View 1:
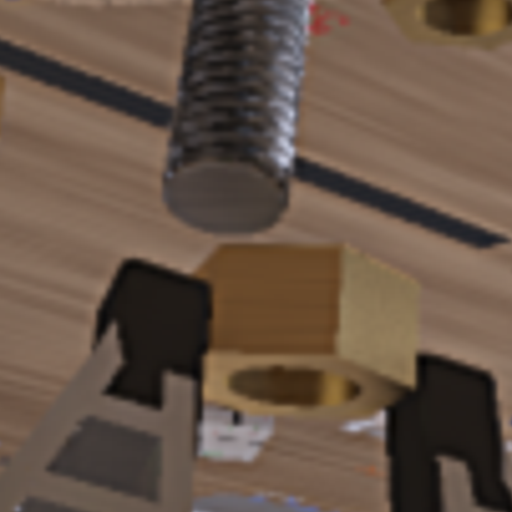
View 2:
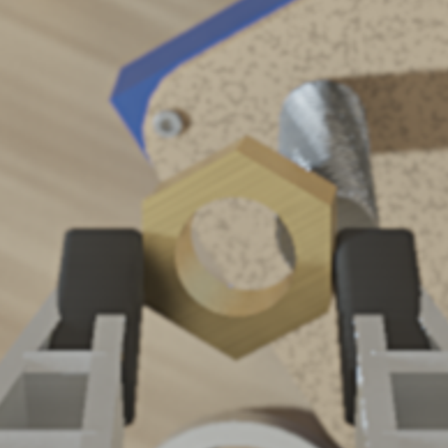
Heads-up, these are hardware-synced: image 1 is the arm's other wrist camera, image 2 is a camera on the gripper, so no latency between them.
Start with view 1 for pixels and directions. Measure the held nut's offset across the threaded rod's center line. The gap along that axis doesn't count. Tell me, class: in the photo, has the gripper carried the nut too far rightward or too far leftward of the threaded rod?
It has carried it too far rightward.
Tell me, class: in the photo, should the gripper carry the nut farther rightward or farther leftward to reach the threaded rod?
It should carry it farther leftward.
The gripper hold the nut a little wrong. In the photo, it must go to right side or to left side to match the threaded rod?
Left side
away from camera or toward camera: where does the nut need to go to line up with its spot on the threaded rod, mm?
toward camera, 4.9 mm
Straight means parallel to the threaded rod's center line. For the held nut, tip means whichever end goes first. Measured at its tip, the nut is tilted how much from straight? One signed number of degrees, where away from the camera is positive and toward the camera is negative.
-12.4°
